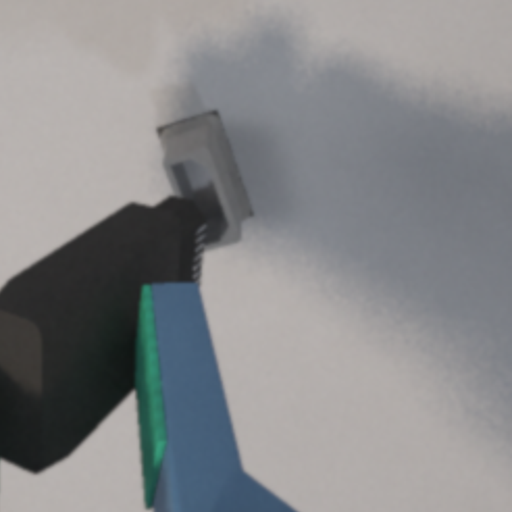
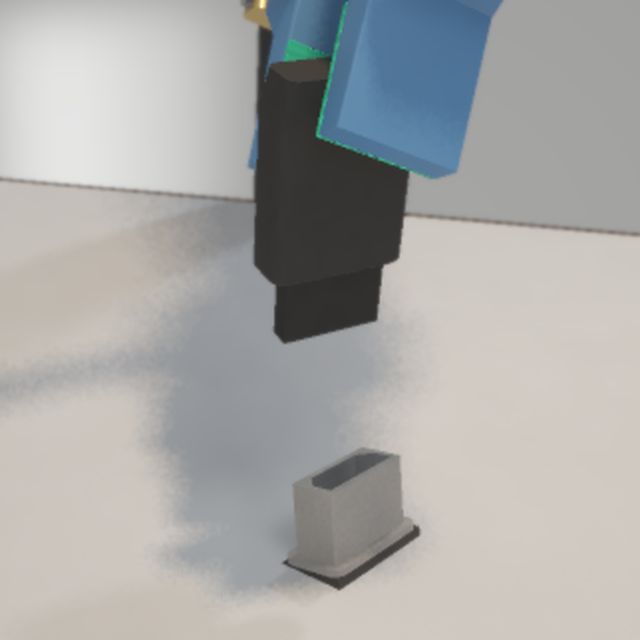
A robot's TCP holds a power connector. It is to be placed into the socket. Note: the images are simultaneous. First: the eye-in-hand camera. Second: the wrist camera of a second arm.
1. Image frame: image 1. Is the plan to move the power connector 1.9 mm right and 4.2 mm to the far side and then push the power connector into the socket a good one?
Not yet. Tilt the power connector's back end 22 deg right, pivoting on its tip. Turn it 23 deg counterclockwise, as seen from its back end. Then make that move, and guide it straight in.
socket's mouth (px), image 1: [202, 202]
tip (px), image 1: [185, 251]
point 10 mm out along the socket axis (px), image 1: [199, 222]
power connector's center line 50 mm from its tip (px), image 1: [17, 390]
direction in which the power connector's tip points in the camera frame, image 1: [0.54, -0.39, 0.75]
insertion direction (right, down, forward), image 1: [0.20, -0.50, 0.84]
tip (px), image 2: [322, 323]
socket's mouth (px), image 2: [347, 469]
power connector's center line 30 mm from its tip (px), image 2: [333, 181]
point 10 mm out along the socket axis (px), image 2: [344, 421]
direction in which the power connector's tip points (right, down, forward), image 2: [-0.09, 0.85, 0.52]
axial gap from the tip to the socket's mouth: 31.0 mm
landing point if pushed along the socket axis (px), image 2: [332, 477]
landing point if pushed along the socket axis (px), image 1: [195, 183]
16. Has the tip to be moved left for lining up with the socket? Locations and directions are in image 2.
no
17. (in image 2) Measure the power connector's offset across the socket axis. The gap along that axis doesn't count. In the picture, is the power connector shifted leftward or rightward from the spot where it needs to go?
It's shifted leftward.
